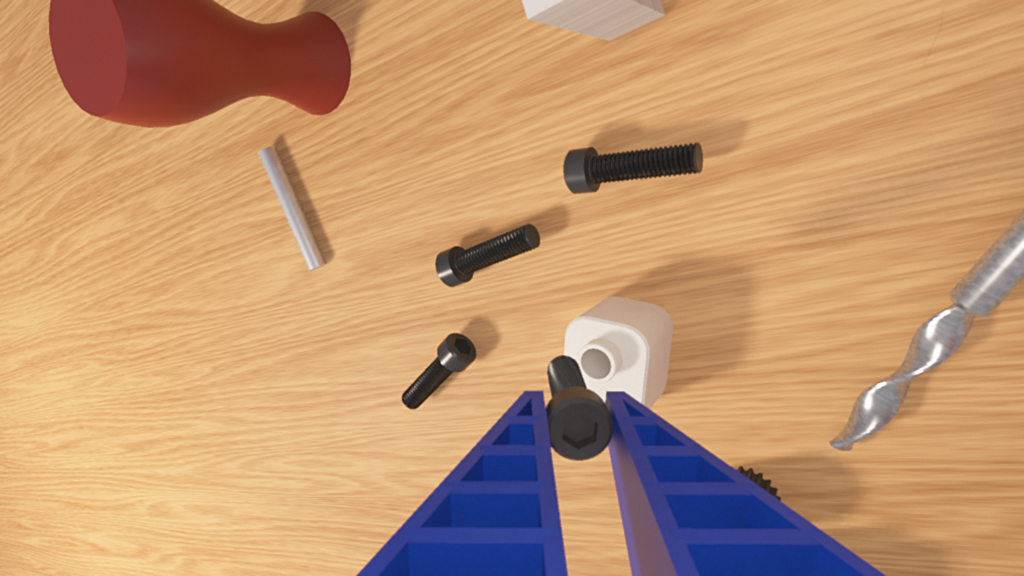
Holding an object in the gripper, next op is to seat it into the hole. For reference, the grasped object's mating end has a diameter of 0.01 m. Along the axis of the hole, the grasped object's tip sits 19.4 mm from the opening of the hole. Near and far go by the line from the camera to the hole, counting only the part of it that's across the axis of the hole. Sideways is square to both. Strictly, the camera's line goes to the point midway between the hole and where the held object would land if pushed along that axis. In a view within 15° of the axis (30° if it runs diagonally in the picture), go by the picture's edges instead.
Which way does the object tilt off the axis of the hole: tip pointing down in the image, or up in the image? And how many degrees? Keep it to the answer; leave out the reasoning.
18 degrees up

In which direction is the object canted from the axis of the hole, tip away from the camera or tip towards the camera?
away
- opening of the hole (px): (595, 363)
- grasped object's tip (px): (563, 370)
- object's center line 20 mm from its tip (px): (569, 393)
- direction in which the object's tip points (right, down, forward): [0.00, -0.18, 0.98]
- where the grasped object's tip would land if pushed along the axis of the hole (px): (589, 349)
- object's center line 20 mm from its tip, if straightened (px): (531, 396)
